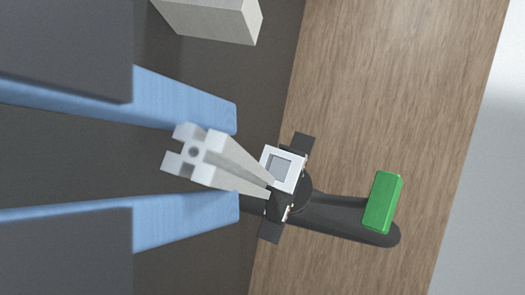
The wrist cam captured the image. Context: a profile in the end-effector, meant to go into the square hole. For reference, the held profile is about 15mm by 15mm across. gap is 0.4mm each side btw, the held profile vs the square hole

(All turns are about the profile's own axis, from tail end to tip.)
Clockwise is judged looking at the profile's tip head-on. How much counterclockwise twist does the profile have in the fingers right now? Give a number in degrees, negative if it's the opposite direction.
20

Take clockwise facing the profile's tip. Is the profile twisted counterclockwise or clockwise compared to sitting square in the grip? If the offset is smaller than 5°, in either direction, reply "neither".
counterclockwise
